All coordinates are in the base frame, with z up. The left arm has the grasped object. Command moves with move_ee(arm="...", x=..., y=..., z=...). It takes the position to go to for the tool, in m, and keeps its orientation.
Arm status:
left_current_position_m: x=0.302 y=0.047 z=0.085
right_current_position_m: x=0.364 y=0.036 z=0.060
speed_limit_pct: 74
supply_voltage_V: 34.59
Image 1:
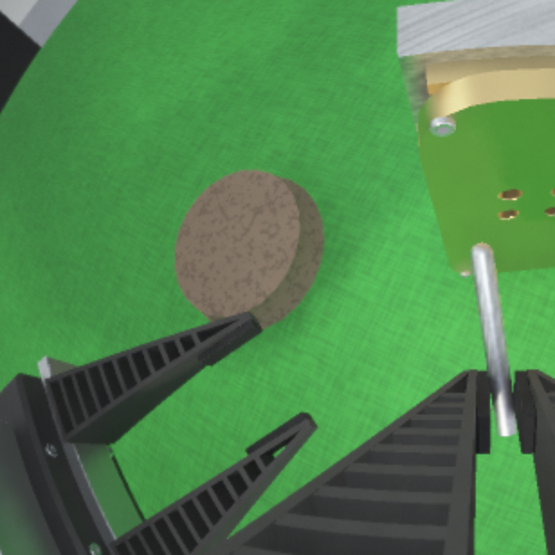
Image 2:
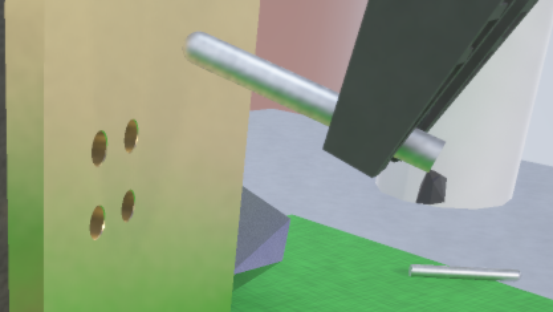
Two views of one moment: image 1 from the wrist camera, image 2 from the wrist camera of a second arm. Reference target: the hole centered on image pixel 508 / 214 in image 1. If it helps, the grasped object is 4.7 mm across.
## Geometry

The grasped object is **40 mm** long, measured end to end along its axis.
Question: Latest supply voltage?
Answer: 34.59 V

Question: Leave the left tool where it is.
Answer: move_ee(arm="left", x=0.302, y=0.047, z=0.085)
